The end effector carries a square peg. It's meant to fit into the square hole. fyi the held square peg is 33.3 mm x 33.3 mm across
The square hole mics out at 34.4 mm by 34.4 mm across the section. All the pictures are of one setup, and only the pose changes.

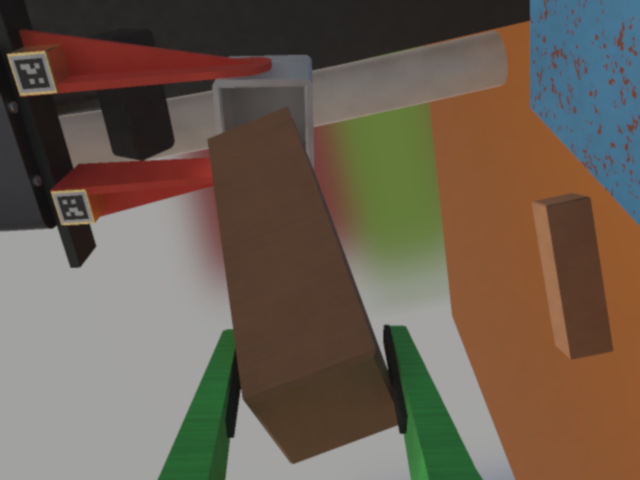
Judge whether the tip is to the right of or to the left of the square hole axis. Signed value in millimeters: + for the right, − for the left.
1.1

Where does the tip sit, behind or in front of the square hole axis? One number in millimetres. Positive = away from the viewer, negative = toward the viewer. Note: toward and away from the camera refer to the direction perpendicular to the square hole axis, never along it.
4.7
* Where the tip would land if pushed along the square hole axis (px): x=265, y=139
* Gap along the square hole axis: 19.4 mm

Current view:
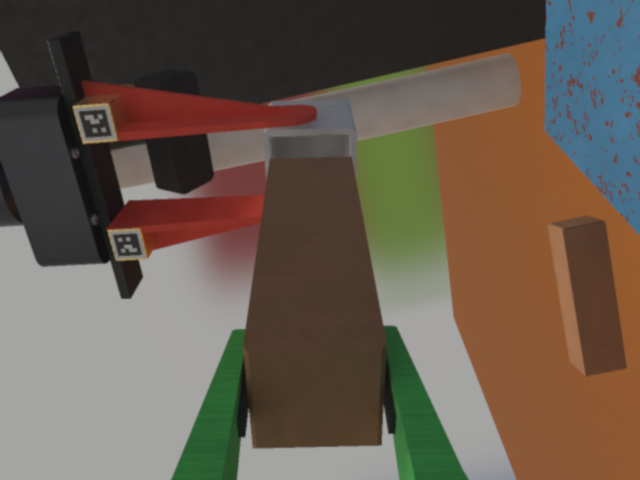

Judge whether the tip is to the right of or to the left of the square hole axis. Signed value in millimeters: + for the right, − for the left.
0.0

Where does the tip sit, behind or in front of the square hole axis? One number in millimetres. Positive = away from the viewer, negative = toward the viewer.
0.0
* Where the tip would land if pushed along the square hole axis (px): x=311, y=173
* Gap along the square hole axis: 23.2 mm

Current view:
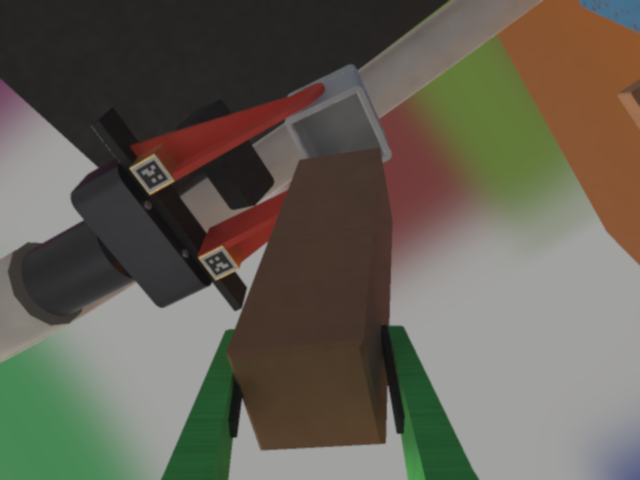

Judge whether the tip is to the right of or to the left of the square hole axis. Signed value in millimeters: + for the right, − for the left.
0.2

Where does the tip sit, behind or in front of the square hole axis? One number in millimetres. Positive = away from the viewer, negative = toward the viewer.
2.9
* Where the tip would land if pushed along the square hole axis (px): x=340, y=145
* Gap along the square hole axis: 54.7 mm

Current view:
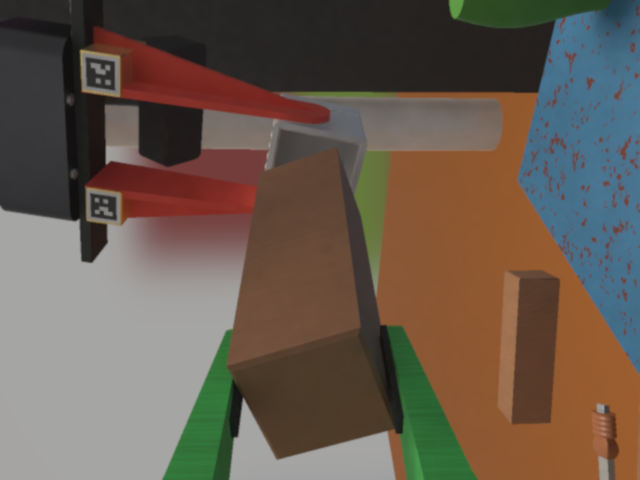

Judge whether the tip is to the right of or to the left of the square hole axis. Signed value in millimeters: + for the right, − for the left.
-0.4

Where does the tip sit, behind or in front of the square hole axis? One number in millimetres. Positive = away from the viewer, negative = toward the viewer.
2.2
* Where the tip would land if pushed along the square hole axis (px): x=311, y=179
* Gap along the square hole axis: 16.0 mm
